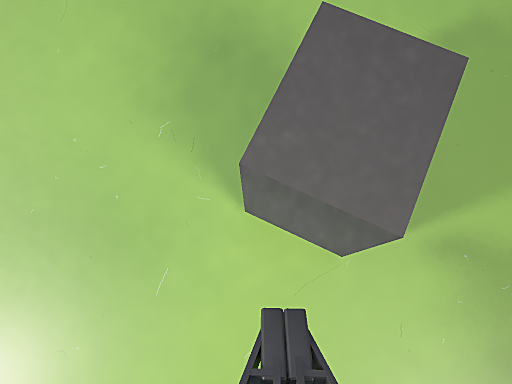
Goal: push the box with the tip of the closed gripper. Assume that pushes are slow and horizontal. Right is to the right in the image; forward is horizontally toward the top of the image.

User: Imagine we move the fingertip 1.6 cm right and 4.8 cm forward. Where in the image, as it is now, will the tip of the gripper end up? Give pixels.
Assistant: [323, 180]

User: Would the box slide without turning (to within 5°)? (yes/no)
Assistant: yes

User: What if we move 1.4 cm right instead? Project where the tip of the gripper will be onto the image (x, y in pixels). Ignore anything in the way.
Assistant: [323, 316]
